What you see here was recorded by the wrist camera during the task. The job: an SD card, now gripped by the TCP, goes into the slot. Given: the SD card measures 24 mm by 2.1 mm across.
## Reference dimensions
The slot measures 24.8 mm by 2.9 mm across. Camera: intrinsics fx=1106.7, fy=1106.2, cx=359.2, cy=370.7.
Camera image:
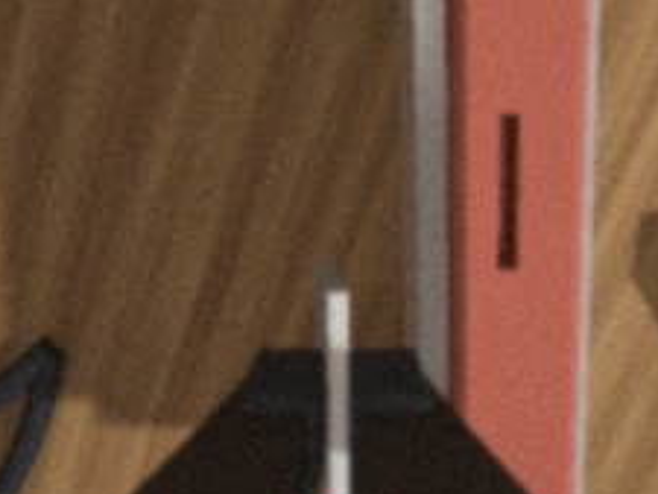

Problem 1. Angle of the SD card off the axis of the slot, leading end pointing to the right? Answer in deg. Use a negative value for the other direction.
-4
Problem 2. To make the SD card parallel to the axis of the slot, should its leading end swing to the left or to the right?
right
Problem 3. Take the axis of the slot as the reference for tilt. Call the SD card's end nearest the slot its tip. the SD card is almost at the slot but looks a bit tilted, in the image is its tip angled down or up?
its tip is angled down.
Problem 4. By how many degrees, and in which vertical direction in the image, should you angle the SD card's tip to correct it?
6° up
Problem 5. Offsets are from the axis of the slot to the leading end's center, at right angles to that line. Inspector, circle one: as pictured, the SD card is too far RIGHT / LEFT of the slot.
Left
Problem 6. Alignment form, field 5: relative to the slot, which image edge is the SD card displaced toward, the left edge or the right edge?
Left edge
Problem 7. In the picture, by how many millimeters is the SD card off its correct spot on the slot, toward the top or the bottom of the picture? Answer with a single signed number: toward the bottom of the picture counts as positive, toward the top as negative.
+15 mm
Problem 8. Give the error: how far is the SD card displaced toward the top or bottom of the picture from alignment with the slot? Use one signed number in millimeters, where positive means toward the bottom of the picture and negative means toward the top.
+15 mm
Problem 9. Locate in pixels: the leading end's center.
[323, 345]
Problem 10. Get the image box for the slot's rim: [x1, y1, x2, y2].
[498, 113, 517, 270]
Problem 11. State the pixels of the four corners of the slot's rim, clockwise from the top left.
[499, 114], [517, 113], [515, 269], [498, 270]
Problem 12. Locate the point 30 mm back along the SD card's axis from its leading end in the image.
[337, 399]
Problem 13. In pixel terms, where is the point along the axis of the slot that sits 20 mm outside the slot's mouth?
[527, 216]
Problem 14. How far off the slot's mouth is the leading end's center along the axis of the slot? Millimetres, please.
Can't tell exactly when looking along the axis: probably 21 to 40 mm. A look from the side would settle it.
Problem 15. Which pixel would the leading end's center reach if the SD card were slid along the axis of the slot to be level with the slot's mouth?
[326, 286]
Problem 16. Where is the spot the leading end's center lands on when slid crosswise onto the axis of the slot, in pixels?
[544, 234]
